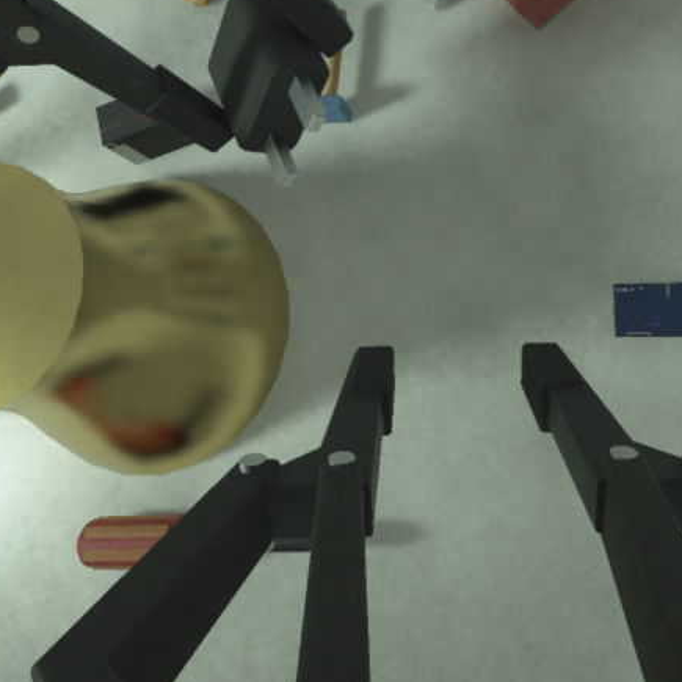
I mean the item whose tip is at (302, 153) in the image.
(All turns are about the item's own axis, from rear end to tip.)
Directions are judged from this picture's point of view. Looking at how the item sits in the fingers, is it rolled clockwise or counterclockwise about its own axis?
counterclockwise
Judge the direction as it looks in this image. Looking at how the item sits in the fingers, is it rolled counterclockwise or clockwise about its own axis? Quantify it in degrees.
counterclockwise, 30.2°
